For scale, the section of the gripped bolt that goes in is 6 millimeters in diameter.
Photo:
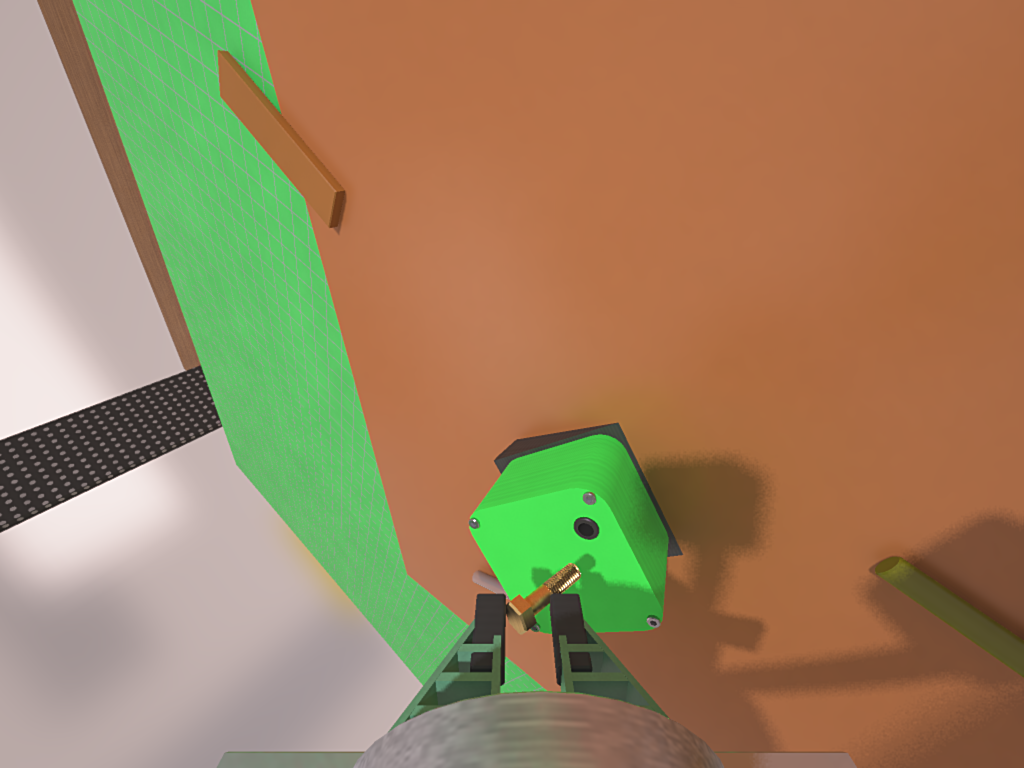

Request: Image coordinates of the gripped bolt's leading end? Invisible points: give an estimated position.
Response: (574, 570)

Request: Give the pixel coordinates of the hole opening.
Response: (585, 529)

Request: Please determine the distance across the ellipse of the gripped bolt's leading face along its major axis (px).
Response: 18

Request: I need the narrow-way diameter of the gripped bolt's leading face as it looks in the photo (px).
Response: 9

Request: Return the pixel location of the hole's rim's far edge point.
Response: (583, 535)

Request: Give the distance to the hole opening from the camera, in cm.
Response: 17.2 cm

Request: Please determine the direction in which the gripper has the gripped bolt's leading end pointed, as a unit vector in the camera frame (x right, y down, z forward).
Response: [0.76, -0.27, 0.59]

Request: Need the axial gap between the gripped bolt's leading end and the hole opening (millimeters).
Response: 22.2

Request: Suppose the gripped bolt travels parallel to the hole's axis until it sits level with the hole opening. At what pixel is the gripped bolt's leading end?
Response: (588, 527)

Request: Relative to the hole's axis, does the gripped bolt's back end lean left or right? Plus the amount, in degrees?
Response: 26.8° left

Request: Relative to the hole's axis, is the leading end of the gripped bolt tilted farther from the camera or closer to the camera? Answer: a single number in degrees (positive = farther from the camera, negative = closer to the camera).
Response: -6.1
